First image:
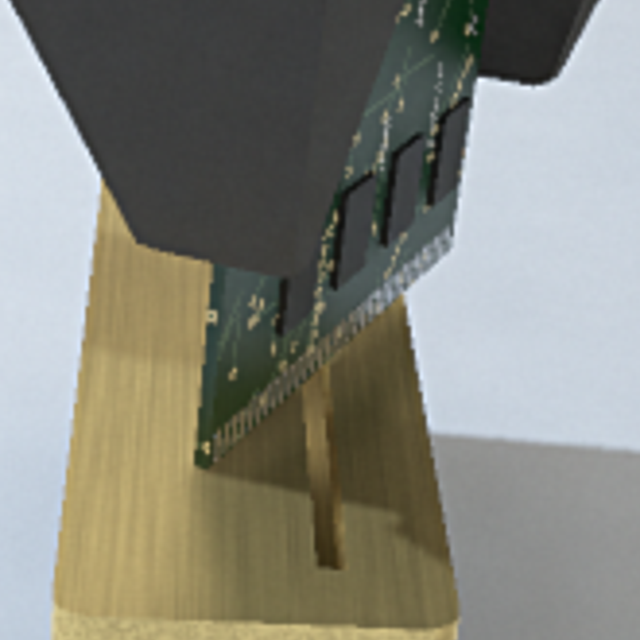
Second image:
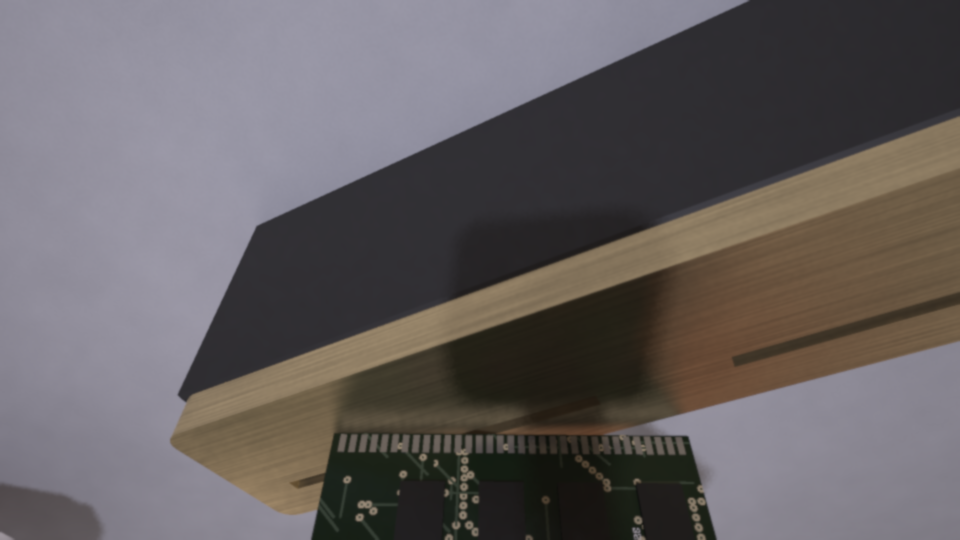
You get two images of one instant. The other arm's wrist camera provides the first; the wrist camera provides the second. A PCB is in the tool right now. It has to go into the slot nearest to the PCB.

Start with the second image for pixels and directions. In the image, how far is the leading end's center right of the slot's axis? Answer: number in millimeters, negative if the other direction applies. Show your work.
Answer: Leading end at [510, 435], slot at [432, 446]
Gap along the axis ≈ 1.0 mm
Pushed straight in, it lands at [510, 431]
Its miss has a component of 77.7 px right
Scale that way ≈ 5.06 px/mm
Offset = 77.7 / 5.06 = 15.4 mm
Answer: 15.4
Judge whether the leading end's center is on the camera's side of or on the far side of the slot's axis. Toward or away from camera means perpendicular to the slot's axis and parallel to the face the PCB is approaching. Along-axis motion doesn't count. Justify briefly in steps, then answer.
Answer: The second image: leading end at [510, 435], slot at [432, 446]
The first image: leading end at [333, 349], slot at [319, 416]
Let g be the gap along the axis, d the offset away from the second image's camera, and s the offset to the right in the second image
s ≈ 15.3 mm
In the second image it looks -2.5 mm out along the axis: 0.86 g + 0.51 d - 0.04 s = -2.5
In the first image it looks 1.0 mm across the axis (right is positive): 0.92 d + 0.39 s = 1.0
Solving: g = 1.0 mm, d = -5.4 mm
Answer: camera's side
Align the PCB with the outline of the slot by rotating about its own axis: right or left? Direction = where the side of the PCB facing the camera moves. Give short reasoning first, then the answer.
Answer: Across its leading end, its midline runs from [341, 434] to [680, 437]
Matched to the slot, that would run from [369, 468] to [681, 395]
So it's rolled about 26° right
Answer: left
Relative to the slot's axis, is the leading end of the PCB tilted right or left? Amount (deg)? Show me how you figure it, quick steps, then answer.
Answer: Leading end at [510, 435]
10 mm back along its center line: [511, 486]
If it were straight, that would be at [513, 485]
The difference has a component of 1.2 px left
At about 5.54 px/mm, that's 1.2 / 5.54 = 0.2 mm
Its back end leans asin(0.2 / 10) = 1° that way, so its leading end points right
Answer: right, 1 degree
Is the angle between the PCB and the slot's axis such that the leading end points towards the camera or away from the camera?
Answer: towards
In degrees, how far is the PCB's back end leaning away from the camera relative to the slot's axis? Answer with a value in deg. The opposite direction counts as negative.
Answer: 3
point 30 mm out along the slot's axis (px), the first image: [341, 146]
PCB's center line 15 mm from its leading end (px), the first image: [348, 225]
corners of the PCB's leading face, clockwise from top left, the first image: [198, 462], [434, 251], [446, 254], [212, 466]
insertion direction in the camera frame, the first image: [0.00, 0.85, 0.53]
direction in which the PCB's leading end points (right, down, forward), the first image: [-0.03, 0.82, 0.57]
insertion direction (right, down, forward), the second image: [-0.01, -0.67, 0.75]
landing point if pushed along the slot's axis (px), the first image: [332, 357]
